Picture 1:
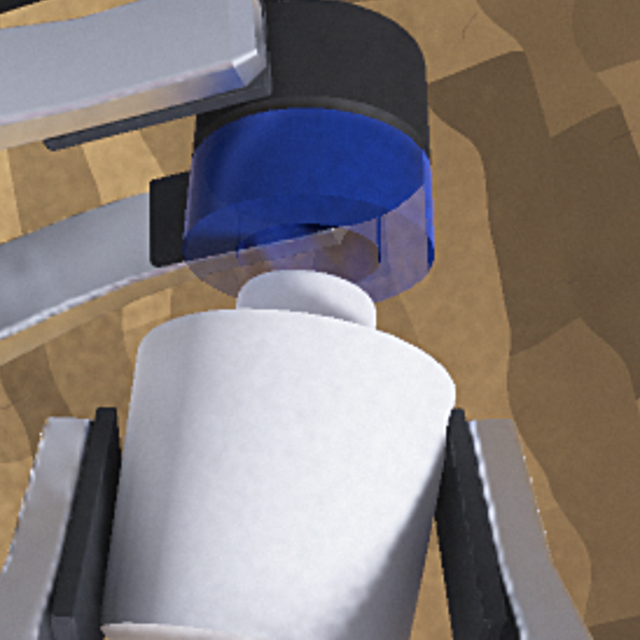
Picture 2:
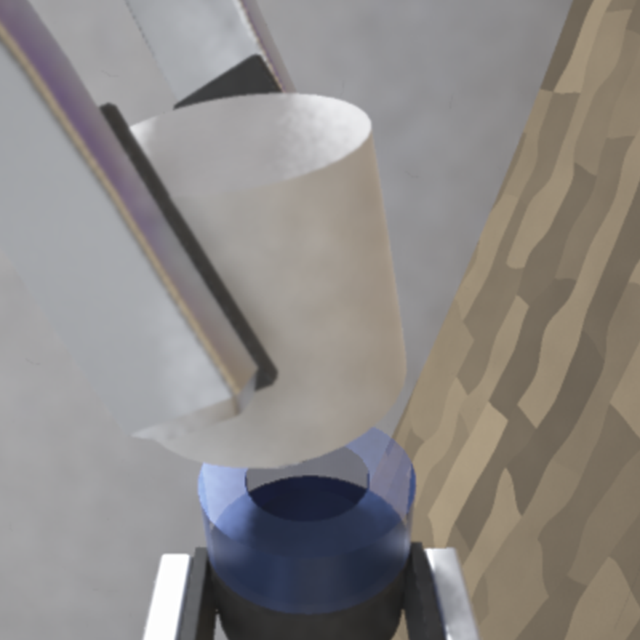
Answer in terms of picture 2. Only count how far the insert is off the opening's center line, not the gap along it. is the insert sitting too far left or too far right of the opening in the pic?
too far left

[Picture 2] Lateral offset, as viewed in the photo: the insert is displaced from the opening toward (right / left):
Left

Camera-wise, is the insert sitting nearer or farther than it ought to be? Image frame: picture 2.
farther

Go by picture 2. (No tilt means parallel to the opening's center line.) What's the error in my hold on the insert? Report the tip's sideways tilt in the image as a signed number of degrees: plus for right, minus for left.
5°

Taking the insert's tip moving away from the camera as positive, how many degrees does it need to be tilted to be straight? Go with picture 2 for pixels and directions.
-5°

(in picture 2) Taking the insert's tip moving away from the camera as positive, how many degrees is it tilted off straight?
5°

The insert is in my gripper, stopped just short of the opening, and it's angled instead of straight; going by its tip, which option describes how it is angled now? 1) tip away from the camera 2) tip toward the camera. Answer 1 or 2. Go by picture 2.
1
